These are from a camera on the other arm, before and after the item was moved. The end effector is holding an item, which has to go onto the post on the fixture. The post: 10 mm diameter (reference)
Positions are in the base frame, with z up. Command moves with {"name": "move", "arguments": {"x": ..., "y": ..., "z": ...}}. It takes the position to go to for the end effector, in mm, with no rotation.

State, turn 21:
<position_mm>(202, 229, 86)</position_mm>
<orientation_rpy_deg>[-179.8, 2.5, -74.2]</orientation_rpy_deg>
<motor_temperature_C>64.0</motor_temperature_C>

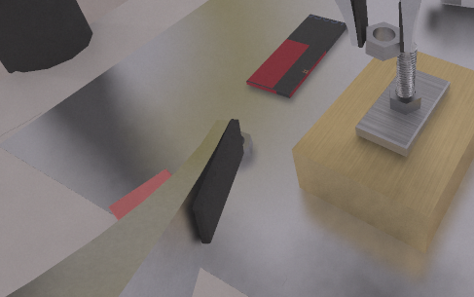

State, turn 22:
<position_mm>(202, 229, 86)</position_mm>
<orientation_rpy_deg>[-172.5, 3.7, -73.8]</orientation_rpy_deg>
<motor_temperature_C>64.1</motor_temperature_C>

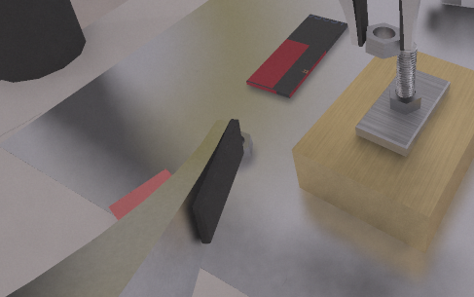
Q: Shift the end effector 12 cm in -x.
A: {"name": "move", "arguments": {"x": 82, "y": 229, "z": 86}}
